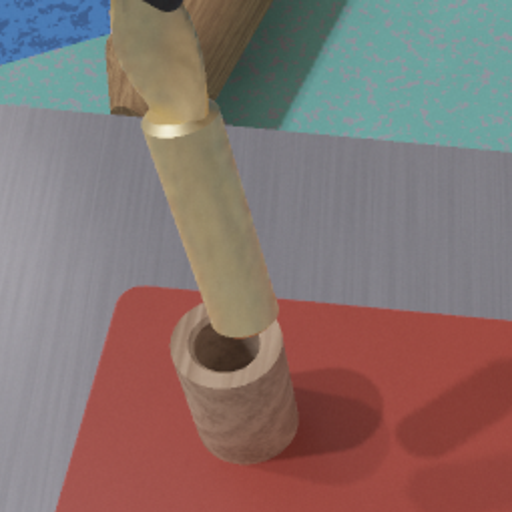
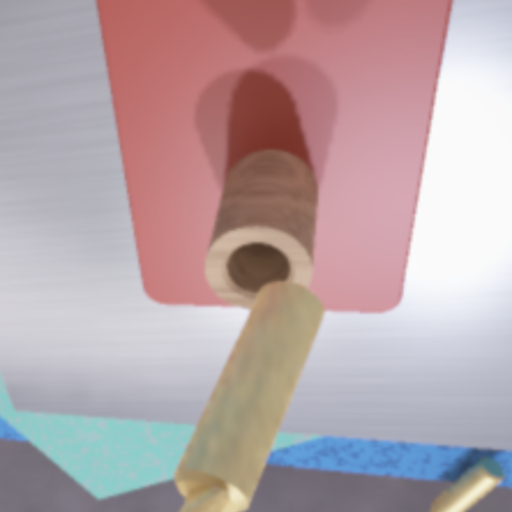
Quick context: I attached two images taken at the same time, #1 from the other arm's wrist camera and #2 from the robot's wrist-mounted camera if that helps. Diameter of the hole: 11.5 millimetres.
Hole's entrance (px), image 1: [226, 342]
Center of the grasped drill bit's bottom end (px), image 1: [247, 321]
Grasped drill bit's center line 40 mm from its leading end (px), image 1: [167, 76]
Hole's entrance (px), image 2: [257, 271]
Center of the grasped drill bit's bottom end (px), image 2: [293, 300]
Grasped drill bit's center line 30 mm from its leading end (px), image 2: [222, 463]
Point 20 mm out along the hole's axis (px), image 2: [245, 348]
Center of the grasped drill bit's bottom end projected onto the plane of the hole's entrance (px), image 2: [299, 237]
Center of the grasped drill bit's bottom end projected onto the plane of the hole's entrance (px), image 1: [261, 380]

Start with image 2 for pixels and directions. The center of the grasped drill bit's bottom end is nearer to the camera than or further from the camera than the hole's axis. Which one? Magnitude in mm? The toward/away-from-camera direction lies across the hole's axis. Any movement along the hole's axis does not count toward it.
Nearer, 8.1 mm

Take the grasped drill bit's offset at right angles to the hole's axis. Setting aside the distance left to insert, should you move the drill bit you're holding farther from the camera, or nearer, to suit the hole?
Farther

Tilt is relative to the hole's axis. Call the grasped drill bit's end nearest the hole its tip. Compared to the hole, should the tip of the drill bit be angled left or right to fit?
Left.

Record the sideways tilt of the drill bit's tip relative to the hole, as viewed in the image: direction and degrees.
Right, 13°

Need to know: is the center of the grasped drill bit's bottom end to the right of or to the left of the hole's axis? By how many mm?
Right, 6.4 mm

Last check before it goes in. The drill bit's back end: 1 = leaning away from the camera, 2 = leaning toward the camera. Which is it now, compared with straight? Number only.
1

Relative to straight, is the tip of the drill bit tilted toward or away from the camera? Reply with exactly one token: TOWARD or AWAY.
TOWARD
